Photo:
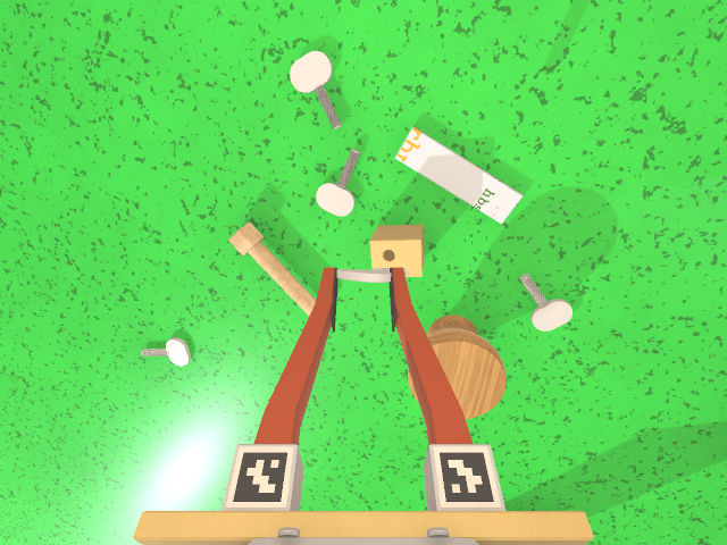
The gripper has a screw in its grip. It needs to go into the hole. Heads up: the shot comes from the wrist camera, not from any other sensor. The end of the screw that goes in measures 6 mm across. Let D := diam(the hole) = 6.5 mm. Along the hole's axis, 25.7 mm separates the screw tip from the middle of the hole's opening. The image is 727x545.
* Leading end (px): [402, 273]
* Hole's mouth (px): [388, 255]
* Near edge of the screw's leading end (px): [404, 268]
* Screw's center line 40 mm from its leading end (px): [351, 276]
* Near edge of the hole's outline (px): [390, 250]
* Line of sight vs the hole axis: 20°
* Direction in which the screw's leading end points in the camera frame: [0.60, -0.02, 0.80]
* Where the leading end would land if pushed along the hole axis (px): [406, 256]
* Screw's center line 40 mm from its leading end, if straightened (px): [394, 311]
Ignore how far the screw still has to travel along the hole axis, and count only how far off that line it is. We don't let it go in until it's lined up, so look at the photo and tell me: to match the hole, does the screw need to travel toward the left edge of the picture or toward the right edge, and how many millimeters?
Toward the left edge, 9.4 mm
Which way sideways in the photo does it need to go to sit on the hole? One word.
left
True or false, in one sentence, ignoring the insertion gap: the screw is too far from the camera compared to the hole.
False, it is not too far from the camera.
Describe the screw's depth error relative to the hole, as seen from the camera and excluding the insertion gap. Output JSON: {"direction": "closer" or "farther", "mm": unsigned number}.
{"direction": "closer", "mm": 2.5}
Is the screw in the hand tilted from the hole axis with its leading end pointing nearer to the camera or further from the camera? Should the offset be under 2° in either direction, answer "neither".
Further
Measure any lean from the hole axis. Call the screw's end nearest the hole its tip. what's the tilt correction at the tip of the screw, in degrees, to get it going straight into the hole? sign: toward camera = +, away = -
+12°
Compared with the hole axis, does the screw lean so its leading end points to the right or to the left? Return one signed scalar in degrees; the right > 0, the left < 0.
+31
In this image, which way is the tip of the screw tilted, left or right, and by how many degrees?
Right, 31 degrees
